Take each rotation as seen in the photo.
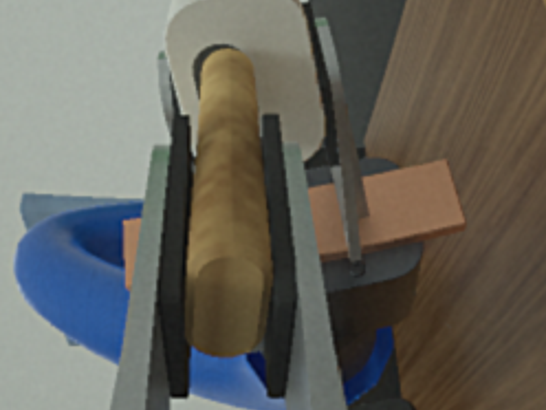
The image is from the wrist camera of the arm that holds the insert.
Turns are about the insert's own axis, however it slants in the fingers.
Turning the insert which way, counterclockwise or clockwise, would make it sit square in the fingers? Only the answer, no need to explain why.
counterclockwise

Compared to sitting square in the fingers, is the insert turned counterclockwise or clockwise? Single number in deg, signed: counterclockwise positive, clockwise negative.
-4
